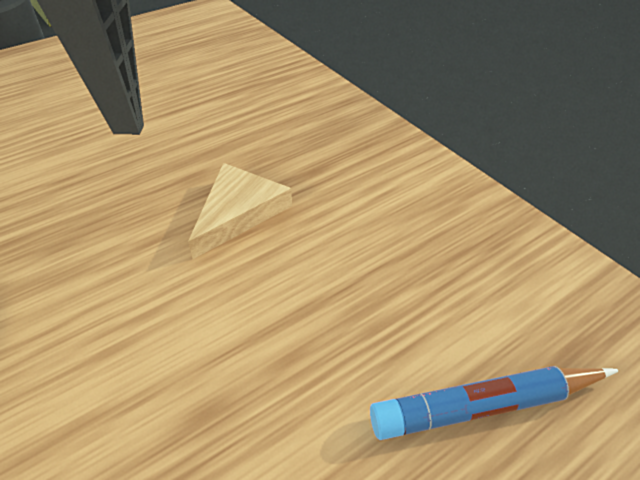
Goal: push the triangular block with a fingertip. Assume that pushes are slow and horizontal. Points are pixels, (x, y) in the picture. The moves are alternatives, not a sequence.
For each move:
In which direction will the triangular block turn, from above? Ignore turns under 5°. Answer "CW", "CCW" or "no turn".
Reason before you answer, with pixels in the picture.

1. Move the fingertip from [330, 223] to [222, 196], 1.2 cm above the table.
Center of mass: [237, 204]
Looking along the push, its line passes 0.1 cm right of the center of mass.
The fingertip meets that side 30° from head-on, so it slides along it, and the force ends up right of the center of mass.
That turns it counterclockwise.
Answer: CCW

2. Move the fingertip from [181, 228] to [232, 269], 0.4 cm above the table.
Center of mass: [237, 204]
Looking along the push, its line passes 3.9 cm right of the center of mass.
Pushing on the right turns it counterclockwise.
Answer: CCW

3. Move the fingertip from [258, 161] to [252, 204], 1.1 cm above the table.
Center of mass: [237, 204]
Looking along the push, its line passes 1.1 cm left of the center of mass.
Pushing on the left turns it clockwise.
Answer: CW

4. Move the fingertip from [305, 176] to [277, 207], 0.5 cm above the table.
Center of mass: [237, 204]
Looking along the push, its line passes 2.4 cm left of the center of mass.
Pushing on the left turns it clockwise.
Answer: CW

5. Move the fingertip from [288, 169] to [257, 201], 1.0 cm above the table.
Center of mass: [237, 204]
Looking along the push, its line passes 1.2 cm left of the center of mass.
Pushing on the left turns it clockwise.
Answer: CW

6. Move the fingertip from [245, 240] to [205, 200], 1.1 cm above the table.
Center of mass: [237, 204]
Looking along the push, its line passes 1.6 cm left of the center of mass.
Pushing on the left turns it clockwise.
Answer: CW

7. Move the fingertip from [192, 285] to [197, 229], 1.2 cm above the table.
Center of mass: [237, 204]
Looking along the push, its line passes 2.5 cm left of the center of mass.
Pushing on the left turns it clockwise.
Answer: CW
